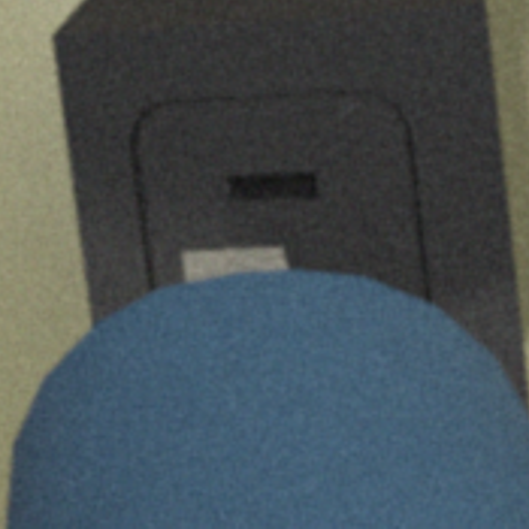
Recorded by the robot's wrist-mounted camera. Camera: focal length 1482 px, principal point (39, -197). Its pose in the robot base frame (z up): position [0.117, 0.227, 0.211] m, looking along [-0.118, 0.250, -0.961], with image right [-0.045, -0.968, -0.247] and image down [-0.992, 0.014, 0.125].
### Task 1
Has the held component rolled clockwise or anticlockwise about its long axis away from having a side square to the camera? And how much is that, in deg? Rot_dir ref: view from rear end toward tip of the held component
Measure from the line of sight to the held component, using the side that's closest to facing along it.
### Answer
clockwise, 7.7 degrees
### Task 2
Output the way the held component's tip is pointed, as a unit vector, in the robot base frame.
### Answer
[0.04, 0.22, -0.98]
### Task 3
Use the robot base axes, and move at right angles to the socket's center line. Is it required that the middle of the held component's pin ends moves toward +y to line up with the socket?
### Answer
no
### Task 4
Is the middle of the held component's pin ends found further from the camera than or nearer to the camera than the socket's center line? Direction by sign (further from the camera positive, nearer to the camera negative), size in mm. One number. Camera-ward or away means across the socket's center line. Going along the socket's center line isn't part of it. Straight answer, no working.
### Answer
-4.3
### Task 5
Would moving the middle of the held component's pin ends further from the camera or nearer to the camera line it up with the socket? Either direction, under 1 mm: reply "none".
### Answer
further
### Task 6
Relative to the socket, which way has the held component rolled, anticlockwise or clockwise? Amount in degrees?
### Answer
clockwise, 4.2 degrees
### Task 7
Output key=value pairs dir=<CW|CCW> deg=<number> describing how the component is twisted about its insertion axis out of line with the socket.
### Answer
dir=CW deg=4.2
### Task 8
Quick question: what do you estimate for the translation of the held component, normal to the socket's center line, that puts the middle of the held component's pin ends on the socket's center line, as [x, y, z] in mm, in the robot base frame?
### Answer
[-4.6, -0.7, 0.0]
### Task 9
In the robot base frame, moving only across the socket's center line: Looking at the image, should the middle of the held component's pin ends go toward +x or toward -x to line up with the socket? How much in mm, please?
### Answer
-x, 4.6 mm
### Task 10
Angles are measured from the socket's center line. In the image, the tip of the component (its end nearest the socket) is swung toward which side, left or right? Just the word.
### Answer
left
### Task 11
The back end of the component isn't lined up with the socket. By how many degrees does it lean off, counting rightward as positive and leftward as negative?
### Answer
+12.8°
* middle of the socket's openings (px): (282, 263)
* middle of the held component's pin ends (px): (237, 350)
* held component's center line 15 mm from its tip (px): (265, 492)
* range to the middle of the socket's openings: 12.6 cm
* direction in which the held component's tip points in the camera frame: [0.03, -0.15, 0.99]
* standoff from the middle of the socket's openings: 23.7 mm
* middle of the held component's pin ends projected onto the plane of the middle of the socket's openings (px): (272, 208)
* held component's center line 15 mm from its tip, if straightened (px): (204, 481)
